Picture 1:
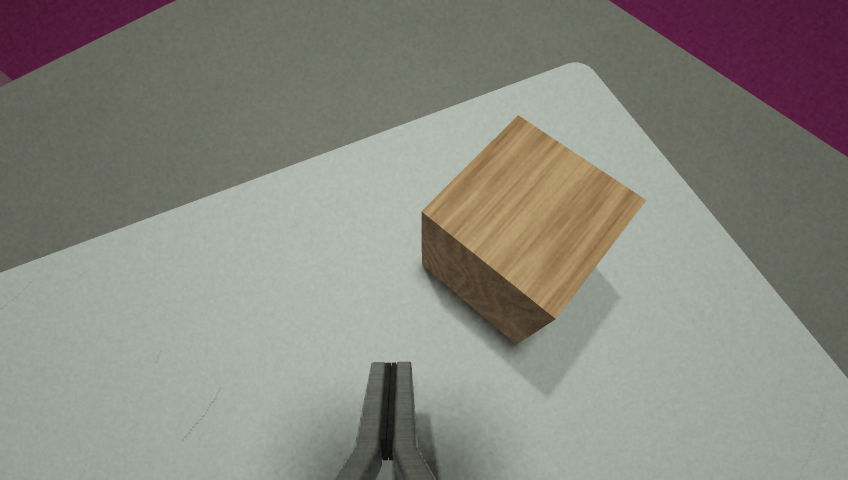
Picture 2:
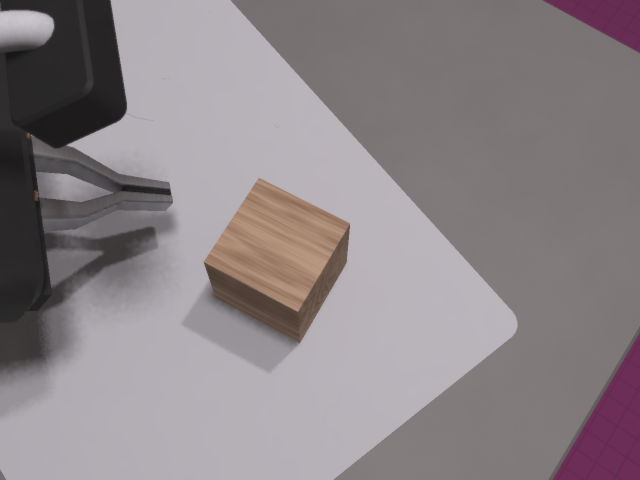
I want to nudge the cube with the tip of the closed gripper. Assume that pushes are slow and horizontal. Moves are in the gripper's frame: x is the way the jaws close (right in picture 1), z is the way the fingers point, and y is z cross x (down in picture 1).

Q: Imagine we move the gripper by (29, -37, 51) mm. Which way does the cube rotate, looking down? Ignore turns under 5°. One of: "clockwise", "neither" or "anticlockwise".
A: clockwise

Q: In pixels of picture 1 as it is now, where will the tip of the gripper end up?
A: (466, 204)

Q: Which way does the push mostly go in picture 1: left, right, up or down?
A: up
